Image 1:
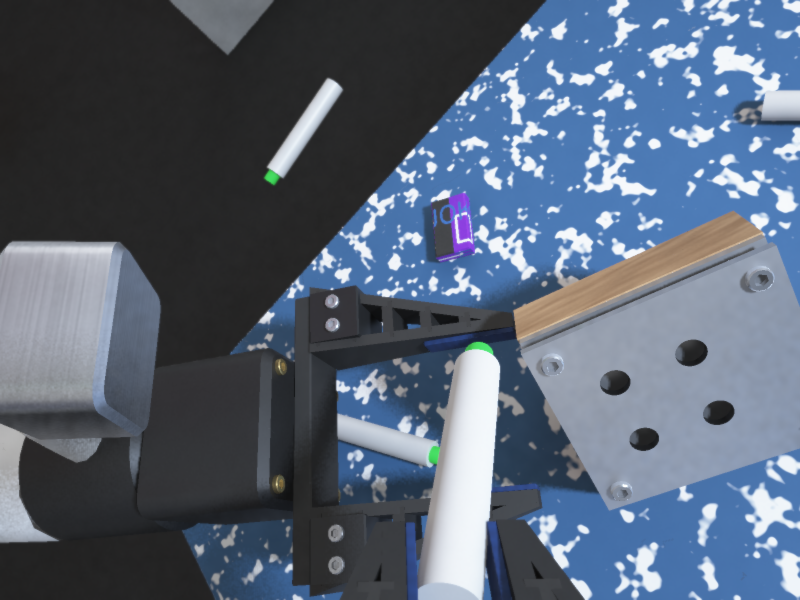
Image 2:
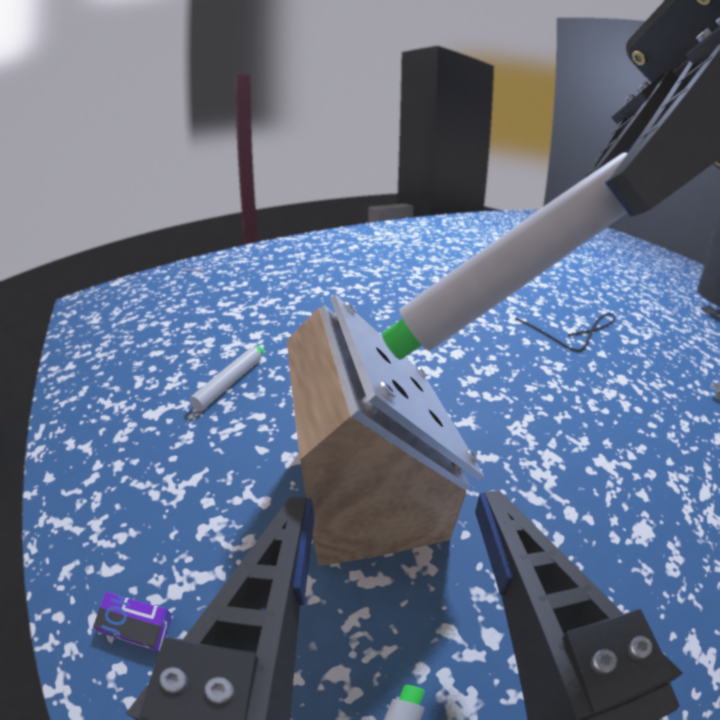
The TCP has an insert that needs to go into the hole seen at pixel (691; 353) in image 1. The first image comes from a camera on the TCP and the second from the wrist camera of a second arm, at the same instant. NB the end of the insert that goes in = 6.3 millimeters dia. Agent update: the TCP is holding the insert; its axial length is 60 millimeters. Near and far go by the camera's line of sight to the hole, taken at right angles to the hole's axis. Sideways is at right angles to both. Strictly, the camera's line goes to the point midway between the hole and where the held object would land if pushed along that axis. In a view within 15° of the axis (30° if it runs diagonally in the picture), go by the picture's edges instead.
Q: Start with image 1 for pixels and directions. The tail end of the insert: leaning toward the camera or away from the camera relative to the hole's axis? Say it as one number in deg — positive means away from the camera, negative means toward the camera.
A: 5
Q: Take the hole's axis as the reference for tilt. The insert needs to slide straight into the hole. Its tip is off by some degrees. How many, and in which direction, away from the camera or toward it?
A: 5 degrees, toward the camera.
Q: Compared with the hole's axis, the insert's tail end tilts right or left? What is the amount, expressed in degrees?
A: Left, 6 degrees
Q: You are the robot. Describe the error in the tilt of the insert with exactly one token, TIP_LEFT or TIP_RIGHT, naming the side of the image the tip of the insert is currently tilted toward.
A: TIP_RIGHT
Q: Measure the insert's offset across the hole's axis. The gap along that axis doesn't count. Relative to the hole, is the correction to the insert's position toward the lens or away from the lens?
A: Away from the lens
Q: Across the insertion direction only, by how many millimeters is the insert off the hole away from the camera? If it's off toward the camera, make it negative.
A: -21.9 mm
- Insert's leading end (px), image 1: [479, 353]
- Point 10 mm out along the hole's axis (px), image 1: [705, 375]
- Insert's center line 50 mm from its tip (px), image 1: [455, 542]
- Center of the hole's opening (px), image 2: [383, 355]
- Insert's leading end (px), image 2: [391, 346]
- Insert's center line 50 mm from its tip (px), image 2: [600, 199]
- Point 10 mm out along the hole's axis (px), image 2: [406, 334]
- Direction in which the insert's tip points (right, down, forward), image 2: [-0.78, 0.55, 0.29]
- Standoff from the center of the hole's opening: 11.7 mm
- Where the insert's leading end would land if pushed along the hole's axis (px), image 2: [347, 386]
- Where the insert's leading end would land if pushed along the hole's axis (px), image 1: [479, 329]
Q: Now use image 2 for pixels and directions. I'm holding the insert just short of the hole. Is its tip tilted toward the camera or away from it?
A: Away from the camera.
